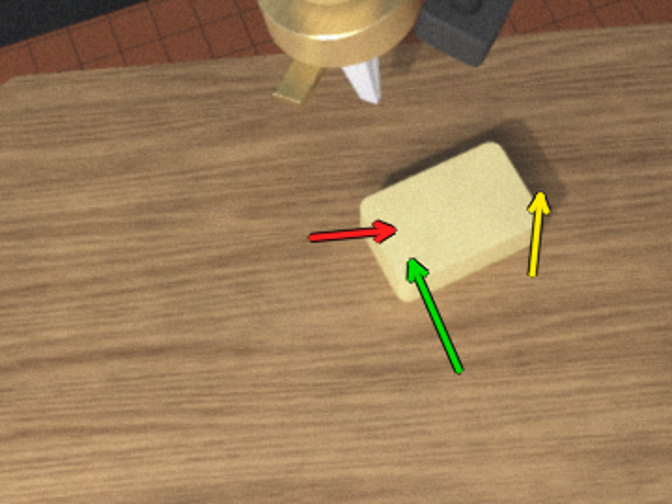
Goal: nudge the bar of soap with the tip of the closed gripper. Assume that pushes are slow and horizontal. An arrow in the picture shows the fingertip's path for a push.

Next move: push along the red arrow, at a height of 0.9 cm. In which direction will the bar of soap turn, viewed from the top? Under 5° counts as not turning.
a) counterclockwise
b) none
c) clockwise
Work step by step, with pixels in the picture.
The push goes from [311, 237] to [391, 230].
In the picture, it goes mostly right.
The center of mass is at [449, 221].
The push's line passes through the center of mass.
Pushing right, through the center of mass, slides it with almost no turn.
Answer: b
